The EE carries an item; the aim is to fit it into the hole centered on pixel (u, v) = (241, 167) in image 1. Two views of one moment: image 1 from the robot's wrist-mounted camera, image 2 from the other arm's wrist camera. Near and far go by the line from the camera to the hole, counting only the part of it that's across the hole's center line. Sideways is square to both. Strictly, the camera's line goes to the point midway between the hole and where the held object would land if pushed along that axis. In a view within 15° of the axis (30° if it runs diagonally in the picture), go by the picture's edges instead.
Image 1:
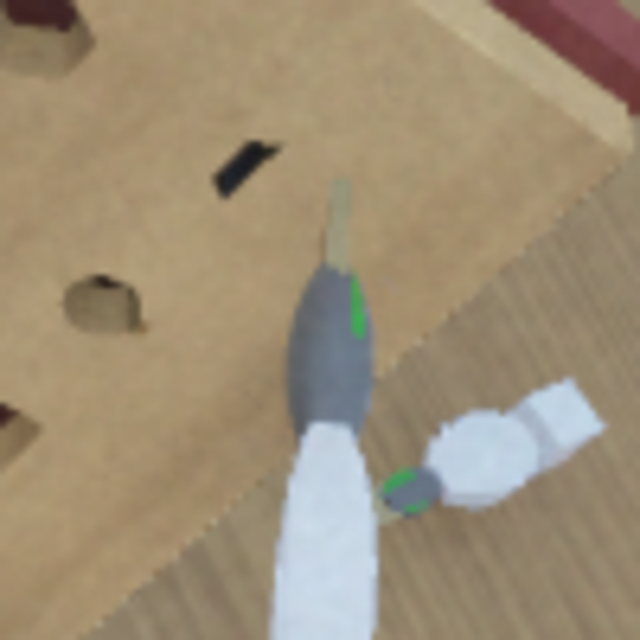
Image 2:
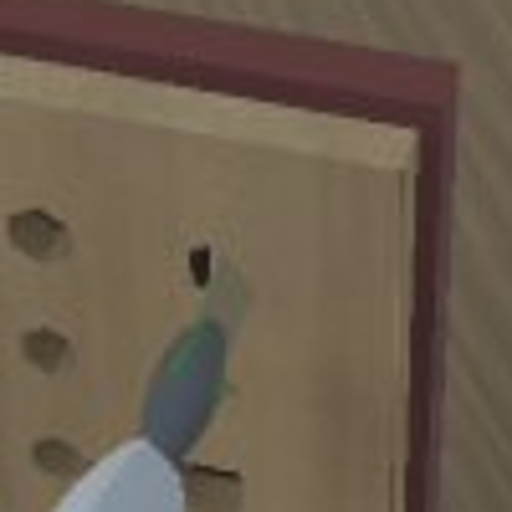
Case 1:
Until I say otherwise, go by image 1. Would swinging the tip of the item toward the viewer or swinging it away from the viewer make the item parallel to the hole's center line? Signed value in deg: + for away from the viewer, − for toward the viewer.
3
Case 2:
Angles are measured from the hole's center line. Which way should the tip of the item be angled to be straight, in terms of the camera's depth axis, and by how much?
Away from the camera, 3°
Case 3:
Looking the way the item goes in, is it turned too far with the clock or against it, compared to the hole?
Against it
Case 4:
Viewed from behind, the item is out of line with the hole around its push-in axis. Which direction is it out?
Counterclockwise
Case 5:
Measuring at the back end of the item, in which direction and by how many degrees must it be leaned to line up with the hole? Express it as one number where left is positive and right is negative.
-3°
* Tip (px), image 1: (337, 203)
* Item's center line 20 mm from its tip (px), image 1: (328, 398)
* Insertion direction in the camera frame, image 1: [-0.03, -0.76, 0.65]
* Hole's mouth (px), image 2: (200, 268)
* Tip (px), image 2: (233, 273)
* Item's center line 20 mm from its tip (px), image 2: (172, 419)
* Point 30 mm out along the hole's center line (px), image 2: (105, 473)
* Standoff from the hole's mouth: 4.6 mm
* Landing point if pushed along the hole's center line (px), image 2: (246, 244)
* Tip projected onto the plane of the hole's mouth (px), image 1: (337, 163)
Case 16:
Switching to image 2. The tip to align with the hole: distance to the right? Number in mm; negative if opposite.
-3.4
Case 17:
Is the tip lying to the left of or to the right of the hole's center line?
Right
